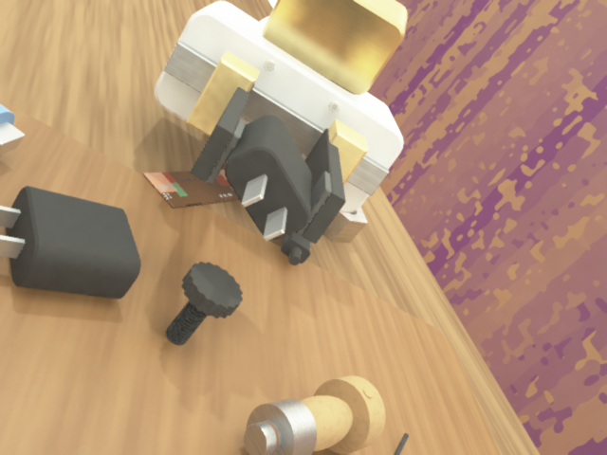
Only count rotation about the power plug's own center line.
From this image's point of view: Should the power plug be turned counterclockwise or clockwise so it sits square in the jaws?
counterclockwise
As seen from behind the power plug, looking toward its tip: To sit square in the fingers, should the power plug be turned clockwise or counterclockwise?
clockwise
